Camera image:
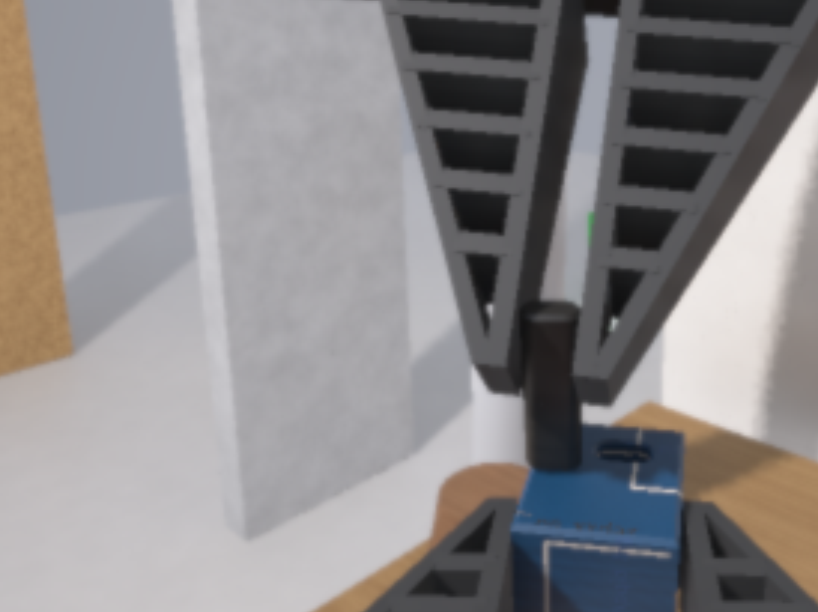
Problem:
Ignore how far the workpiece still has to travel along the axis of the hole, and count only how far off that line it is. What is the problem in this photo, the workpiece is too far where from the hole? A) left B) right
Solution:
A
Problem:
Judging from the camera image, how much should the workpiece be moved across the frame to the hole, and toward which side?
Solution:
9 mm toward the right
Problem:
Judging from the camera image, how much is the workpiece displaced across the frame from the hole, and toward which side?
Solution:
9 mm toward the left
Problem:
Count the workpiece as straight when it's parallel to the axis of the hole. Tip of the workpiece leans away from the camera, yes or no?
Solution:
Yes
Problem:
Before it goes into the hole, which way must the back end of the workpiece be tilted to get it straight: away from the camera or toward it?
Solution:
The back end must be tilted 9° away from the camera.
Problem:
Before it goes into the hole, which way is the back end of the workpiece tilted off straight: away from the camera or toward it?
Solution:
The back end is tilted 9° toward the camera.
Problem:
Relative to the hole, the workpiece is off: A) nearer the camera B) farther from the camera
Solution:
A
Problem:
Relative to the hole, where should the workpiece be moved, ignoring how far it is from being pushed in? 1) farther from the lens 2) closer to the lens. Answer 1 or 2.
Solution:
1
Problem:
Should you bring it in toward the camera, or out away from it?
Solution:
Out away from it
